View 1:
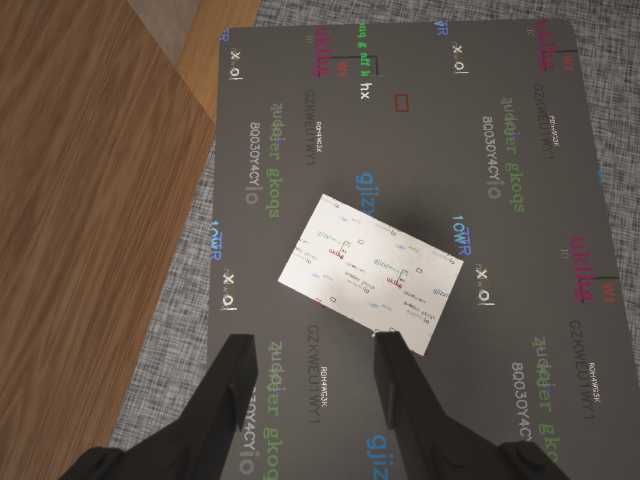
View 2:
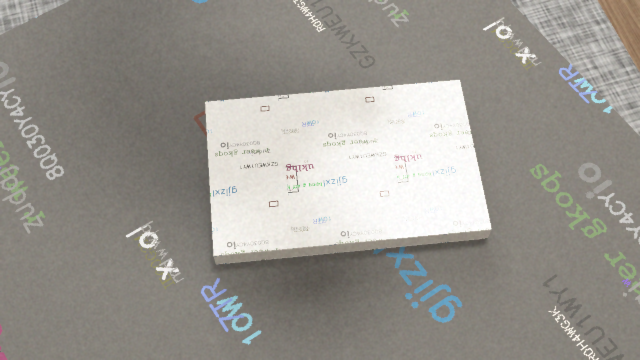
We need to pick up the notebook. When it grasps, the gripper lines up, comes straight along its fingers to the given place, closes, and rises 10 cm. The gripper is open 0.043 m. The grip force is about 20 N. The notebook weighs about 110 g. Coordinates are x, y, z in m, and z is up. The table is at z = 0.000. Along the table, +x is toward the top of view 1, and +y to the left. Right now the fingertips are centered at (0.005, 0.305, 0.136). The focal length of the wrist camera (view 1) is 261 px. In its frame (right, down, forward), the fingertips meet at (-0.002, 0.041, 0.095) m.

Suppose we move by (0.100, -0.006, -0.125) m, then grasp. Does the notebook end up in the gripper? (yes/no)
no

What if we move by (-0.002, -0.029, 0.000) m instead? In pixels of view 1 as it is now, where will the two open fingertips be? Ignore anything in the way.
(335, 361) and (454, 359)

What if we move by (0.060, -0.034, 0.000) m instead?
(345, 195) and (453, 192)

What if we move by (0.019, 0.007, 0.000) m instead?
(239, 300) and (353, 297)

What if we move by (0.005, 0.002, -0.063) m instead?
(280, 314) and (350, 313)
